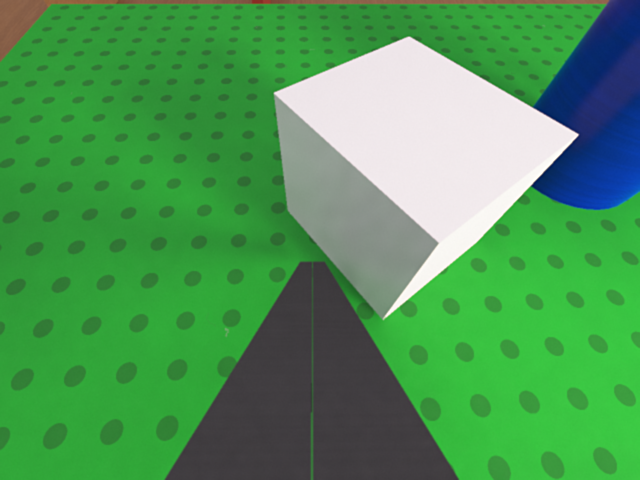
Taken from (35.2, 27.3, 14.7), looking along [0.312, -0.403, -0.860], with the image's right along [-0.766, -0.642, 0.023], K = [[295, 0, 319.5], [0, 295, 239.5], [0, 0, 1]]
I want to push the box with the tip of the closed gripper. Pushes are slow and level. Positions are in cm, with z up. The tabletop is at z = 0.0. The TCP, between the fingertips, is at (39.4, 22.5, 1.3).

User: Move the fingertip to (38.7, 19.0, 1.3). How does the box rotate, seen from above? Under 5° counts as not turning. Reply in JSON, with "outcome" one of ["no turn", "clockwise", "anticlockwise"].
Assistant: {"outcome": "no turn"}
